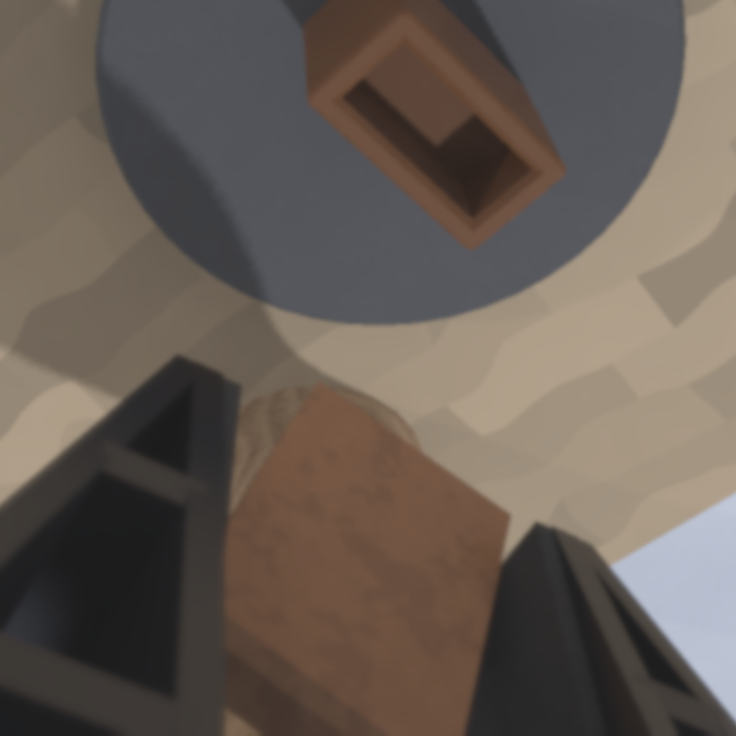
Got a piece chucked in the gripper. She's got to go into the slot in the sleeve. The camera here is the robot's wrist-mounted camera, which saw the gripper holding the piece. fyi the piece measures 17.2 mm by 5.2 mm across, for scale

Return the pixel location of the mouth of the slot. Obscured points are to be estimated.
(439,137)
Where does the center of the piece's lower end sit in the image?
(399,465)
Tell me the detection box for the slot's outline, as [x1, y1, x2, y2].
[341, 44, 534, 223]
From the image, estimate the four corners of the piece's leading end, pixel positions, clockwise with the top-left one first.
(326,391), (496,509), (472,539), (305,422)
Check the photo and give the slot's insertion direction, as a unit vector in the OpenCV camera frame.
[-0.04, -0.42, 0.91]
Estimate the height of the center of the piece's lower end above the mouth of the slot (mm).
40.1
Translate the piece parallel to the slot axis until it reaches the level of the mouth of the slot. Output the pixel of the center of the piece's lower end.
(363,211)
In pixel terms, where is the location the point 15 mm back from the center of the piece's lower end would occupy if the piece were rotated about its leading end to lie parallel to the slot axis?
(421,624)
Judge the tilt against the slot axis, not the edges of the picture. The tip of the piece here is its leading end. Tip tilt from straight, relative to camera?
15° away from the camera.
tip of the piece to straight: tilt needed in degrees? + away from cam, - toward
-15°
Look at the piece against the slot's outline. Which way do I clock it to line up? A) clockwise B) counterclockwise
A
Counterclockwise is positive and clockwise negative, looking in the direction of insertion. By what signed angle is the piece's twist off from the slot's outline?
+16°
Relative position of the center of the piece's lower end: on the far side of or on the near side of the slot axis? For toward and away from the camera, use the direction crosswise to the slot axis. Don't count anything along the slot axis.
Far side
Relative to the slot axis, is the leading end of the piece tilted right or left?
Right
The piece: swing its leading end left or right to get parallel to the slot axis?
Left
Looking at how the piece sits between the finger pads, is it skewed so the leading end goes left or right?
Right
